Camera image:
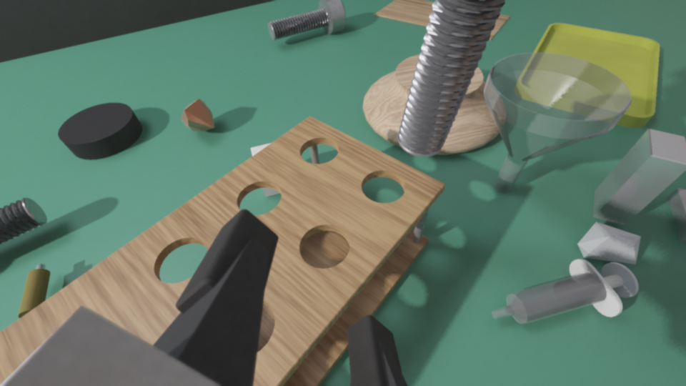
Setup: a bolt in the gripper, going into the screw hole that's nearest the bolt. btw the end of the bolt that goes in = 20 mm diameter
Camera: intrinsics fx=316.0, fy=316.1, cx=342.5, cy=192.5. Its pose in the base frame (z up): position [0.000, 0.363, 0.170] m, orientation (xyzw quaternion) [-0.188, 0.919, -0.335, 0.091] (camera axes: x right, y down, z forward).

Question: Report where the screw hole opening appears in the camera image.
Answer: (383, 186)
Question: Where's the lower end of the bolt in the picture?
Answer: (419, 141)
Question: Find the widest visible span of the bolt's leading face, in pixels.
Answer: 43
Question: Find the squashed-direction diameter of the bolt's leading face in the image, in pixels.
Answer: 28
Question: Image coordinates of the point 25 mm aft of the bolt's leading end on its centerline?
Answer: (436, 92)
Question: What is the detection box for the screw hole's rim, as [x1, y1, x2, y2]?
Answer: [361, 170, 405, 203]
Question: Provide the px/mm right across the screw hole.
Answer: 2.1
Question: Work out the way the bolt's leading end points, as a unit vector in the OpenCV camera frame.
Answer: [-0.06, 0.60, 0.80]
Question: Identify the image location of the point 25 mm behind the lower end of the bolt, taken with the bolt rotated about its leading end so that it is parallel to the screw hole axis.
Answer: (429, 89)
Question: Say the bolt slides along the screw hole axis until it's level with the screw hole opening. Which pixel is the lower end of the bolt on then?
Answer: (412, 181)
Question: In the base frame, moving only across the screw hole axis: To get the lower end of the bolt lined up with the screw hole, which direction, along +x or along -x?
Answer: +x
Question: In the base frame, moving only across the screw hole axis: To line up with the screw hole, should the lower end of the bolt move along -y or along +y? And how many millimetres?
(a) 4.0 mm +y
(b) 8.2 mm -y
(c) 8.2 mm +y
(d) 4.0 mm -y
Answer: c
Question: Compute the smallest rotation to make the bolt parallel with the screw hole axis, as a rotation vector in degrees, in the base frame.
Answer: [1, 7, 0]
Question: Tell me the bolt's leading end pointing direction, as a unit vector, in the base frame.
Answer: [0.12, -0.02, -0.99]
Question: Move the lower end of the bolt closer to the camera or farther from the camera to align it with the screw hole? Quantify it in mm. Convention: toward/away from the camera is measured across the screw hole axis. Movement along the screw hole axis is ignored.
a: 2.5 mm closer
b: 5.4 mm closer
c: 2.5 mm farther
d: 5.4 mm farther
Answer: b
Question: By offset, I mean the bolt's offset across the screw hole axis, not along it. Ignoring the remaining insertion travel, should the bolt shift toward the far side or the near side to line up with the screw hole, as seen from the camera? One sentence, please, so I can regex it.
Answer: It should shift toward the near side.
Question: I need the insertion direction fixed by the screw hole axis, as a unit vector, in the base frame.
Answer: [0.00, 0.00, -1.00]
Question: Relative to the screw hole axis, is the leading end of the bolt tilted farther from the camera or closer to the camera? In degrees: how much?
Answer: 2 degrees farther
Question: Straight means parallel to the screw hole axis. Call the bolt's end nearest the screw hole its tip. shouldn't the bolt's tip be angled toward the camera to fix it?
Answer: yes
